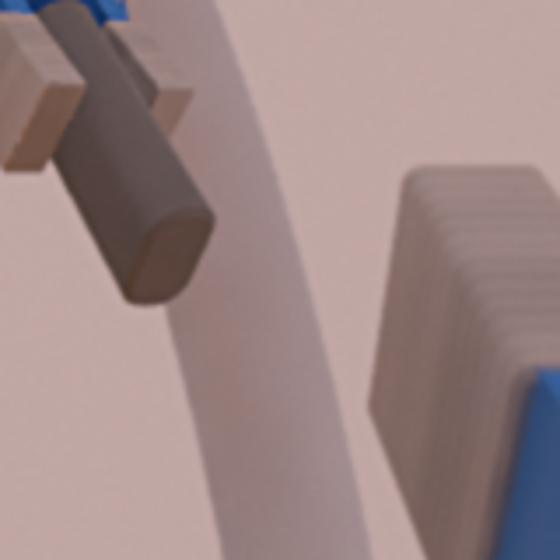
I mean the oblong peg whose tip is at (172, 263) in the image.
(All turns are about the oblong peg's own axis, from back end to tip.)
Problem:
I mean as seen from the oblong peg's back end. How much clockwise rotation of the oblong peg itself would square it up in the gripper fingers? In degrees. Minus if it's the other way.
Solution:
-11

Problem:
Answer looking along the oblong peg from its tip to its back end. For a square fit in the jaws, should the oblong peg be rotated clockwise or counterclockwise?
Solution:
clockwise
